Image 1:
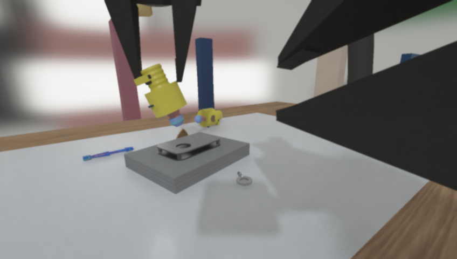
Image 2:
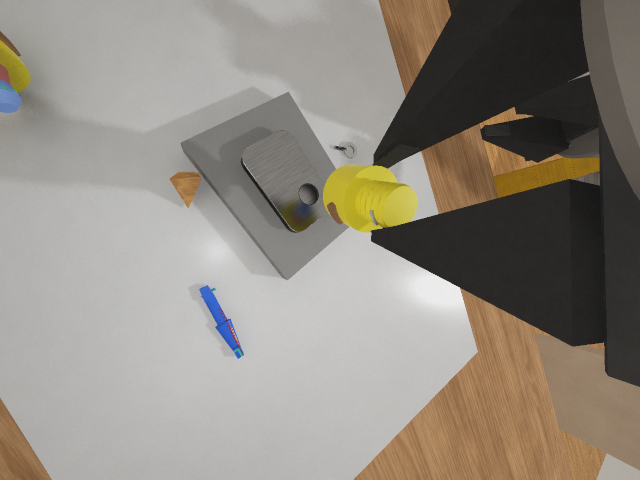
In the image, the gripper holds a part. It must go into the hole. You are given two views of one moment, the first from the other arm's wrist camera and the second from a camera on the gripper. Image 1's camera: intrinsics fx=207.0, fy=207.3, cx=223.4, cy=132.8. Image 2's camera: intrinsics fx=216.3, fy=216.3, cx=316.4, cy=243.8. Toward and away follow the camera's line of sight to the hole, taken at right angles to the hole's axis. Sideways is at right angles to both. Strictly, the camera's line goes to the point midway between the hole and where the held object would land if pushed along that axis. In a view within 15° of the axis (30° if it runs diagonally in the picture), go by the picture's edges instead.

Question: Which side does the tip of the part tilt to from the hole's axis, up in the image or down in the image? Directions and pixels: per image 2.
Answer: Up
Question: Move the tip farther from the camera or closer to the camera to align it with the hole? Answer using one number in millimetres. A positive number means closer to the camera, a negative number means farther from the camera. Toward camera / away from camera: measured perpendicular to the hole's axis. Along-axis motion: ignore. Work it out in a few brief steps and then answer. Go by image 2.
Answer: Image 2: tip at (335, 190), hole at (308, 194)
Image 1: tip at (179, 125), hole at (183, 145)
Let g be the gap along the axis, d the offset away from image 2's camera, and s the offset downward in image 2
s ≈ 7.9 mm
In image 2 it looks 18.9 mm out along the axis: 0.45 g + 0.89 d - 0.04 s = 18.9
In image 1 it looks 24.6 mm out along the axis: 0.95 g - 0.27 d - 0.17 s = 24.6
Solving: g = 29.2 mm, d = 6.8 mm
So: 6.8
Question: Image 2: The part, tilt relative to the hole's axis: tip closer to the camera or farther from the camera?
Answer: Farther
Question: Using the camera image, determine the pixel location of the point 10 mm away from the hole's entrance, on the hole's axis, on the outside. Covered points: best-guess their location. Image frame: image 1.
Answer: (182, 138)
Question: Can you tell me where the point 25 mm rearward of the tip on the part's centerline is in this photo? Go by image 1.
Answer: (169, 106)
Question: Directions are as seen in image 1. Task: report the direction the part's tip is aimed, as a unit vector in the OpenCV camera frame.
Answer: [0.37, 0.87, 0.32]
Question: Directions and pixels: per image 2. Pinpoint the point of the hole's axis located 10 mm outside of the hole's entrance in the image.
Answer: (313, 191)
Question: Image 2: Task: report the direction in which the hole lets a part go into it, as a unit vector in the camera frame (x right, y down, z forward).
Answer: [-0.42, 0.03, 0.91]
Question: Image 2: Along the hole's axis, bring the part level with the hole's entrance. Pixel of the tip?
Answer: (319, 198)
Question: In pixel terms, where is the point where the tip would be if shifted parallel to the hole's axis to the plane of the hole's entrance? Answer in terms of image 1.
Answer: (181, 148)
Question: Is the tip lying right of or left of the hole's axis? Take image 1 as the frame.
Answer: Left
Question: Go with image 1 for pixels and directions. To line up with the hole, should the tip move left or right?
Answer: Right
